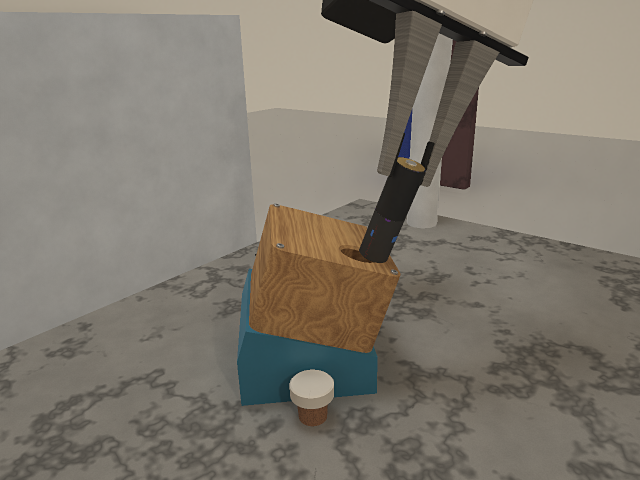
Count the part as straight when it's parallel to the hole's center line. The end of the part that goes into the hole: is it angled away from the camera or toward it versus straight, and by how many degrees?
Away from the camera, 10°
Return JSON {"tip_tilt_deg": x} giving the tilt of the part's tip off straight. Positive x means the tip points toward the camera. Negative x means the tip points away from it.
{"tip_tilt_deg": -10}
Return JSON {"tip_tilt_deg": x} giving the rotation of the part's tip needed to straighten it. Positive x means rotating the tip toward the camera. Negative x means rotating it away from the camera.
{"tip_tilt_deg": 10}
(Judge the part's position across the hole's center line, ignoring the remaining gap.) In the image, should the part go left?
Yes
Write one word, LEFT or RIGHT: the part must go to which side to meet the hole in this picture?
LEFT
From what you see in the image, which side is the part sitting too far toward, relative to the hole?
The right
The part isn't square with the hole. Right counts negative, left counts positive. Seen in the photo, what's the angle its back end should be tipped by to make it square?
2°
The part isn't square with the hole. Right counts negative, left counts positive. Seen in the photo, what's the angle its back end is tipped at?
-2°
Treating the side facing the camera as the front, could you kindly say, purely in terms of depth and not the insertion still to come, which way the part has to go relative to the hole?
Toward the front
